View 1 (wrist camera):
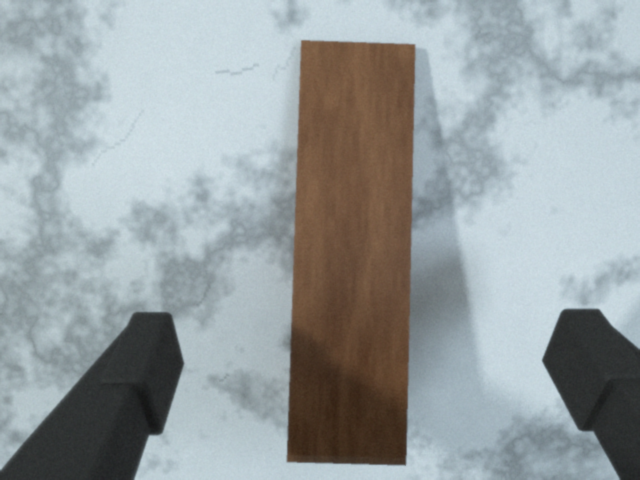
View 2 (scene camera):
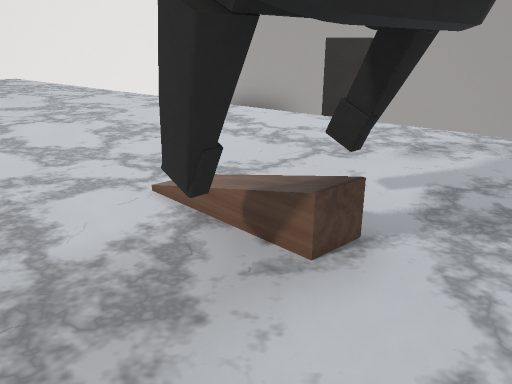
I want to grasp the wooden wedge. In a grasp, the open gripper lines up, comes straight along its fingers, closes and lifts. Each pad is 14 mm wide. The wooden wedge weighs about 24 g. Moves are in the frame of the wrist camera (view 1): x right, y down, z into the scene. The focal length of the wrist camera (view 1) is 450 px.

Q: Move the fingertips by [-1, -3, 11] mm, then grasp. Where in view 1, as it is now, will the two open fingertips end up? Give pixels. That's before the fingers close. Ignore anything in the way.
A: [188, 316] and [522, 313]

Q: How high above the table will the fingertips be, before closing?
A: 16 mm

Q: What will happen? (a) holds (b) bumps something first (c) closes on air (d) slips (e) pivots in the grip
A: a
